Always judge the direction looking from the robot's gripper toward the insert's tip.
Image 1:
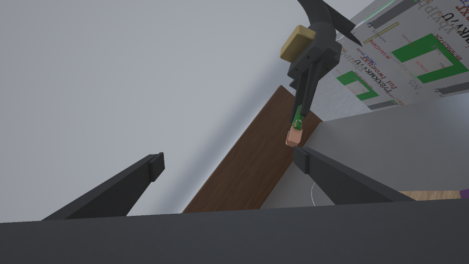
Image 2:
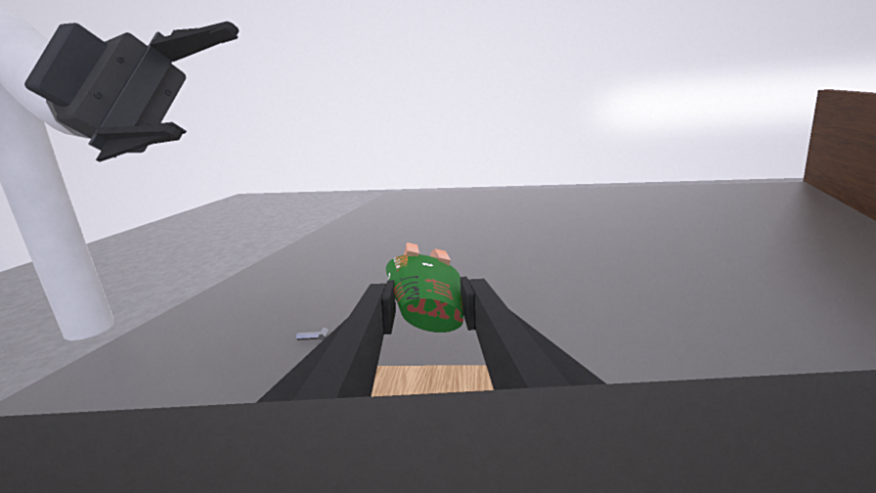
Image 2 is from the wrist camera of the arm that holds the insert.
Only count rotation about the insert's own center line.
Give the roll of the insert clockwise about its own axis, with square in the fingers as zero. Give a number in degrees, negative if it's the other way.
16
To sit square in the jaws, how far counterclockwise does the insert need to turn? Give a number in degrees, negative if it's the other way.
16
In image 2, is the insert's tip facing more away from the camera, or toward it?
Away
